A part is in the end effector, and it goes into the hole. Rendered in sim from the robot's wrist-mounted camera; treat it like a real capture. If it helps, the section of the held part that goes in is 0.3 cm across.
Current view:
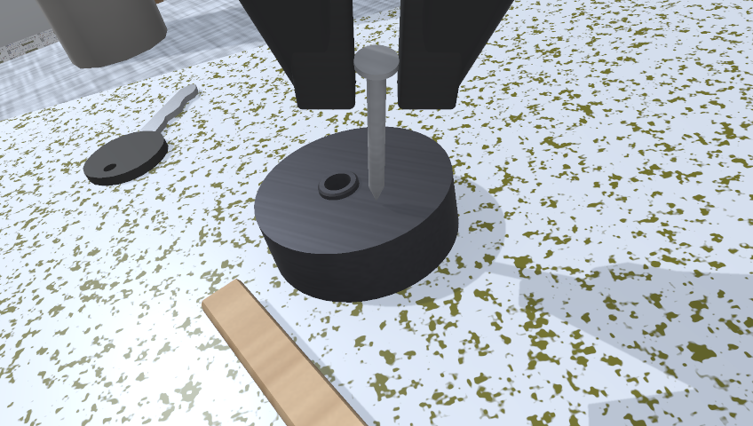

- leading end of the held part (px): (376, 199)
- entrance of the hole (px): (337, 181)
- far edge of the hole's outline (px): (335, 174)
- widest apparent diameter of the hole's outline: 27 px
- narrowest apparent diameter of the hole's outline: 16 px
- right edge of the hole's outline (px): (350, 178)
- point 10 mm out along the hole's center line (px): (325, 142)
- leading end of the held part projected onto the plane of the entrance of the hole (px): (376, 200)
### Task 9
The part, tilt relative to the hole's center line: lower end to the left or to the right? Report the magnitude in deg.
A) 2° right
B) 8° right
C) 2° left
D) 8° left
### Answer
D
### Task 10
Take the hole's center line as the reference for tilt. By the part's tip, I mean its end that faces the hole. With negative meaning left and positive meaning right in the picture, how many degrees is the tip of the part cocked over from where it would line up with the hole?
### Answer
-8°
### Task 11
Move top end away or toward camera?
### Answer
away
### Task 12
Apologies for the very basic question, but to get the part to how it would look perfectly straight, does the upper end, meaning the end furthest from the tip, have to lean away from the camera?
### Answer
Yes
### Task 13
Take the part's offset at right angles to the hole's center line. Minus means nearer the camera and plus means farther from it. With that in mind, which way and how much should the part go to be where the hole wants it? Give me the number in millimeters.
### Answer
+9.6 mm
